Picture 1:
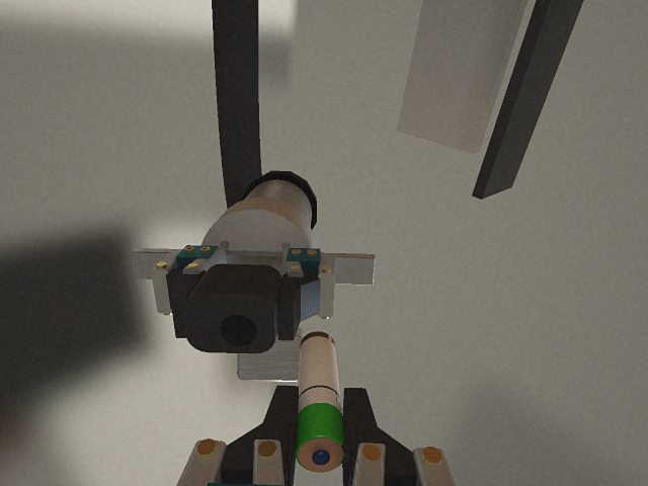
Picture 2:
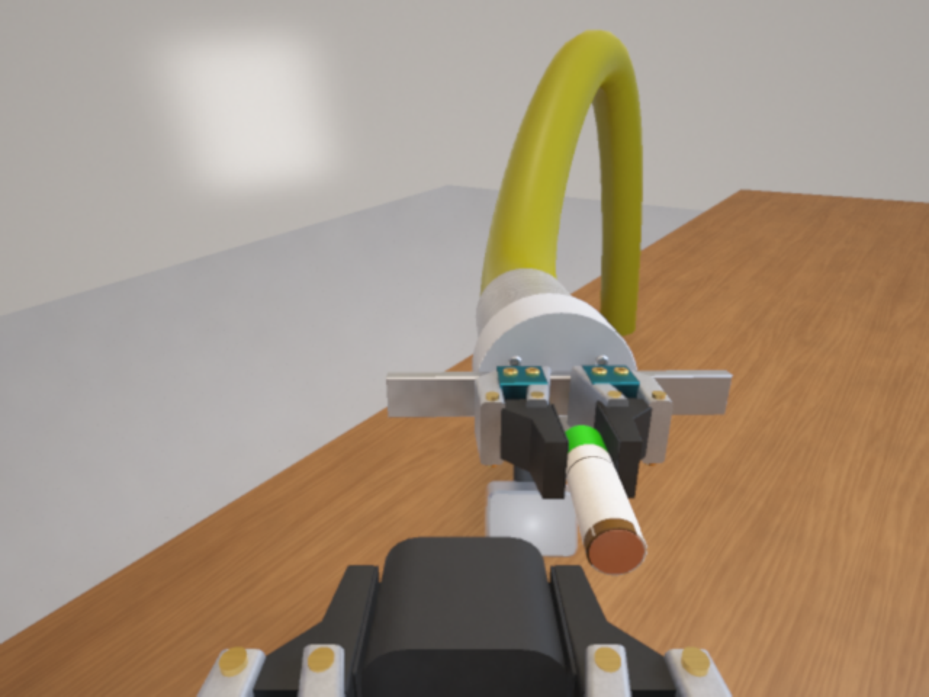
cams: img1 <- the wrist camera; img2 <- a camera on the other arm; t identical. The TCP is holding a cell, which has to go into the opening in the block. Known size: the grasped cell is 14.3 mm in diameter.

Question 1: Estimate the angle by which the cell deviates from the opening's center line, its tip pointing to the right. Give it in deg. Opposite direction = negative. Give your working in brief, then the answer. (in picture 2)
Tip at (616, 552)
50 mm back along its center line: (580, 444)
If it were straight, that would be at (574, 444)
The difference has a component of 5.4 px to the right
At about 3.09 px/mm, that's 5.4 / 3.09 = 1.7 mm
Its rear end leans asin(1.7 / 50) = 2° that way, so its tip points to the left
So: -2
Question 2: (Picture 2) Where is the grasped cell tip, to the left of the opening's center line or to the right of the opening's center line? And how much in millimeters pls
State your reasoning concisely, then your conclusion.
Tip at (616, 552), opening at (478, 575)
Gap along the axis ≈ 2.3 mm
Pushed straight in, it lands at (619, 559)
Its miss has a component of 140.9 px to the right
Scale that way ≈ 4.29 px/mm
Offset = 140.9 / 4.29 = 32.8 mm
So: Right, 32.8 mm
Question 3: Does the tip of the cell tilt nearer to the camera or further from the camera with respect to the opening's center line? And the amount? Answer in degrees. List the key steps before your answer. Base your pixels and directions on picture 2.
Tip at (616, 552)
50 mm back along its center line: (580, 444)
If it were straight, that would be at (574, 444)
The difference has a component of 1.3 px further from the camera
At about 2.65 px/mm, that's 1.3 / 2.65 = 0.5 mm
Its rear end leans asin(0.5 / 50) = 1° that way, so its tip points nearer to the camera
So: Nearer, 1 deg
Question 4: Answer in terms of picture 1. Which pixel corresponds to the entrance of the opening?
(238, 330)
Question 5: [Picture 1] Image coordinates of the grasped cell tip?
(317, 345)
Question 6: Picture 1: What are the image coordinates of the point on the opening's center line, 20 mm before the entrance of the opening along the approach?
(226, 363)
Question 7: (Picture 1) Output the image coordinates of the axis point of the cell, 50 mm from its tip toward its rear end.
(320, 455)
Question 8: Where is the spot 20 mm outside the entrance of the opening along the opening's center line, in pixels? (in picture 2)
(476, 519)
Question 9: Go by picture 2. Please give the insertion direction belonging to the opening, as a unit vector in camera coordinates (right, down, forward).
[0.00, 0.34, -0.94]
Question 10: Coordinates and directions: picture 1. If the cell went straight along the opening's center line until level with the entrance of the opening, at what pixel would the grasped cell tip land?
(317, 342)
